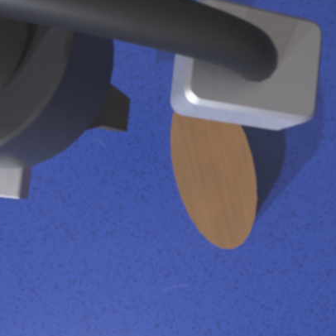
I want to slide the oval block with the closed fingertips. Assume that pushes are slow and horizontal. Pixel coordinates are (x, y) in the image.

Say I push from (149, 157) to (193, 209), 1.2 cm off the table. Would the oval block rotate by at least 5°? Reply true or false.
true
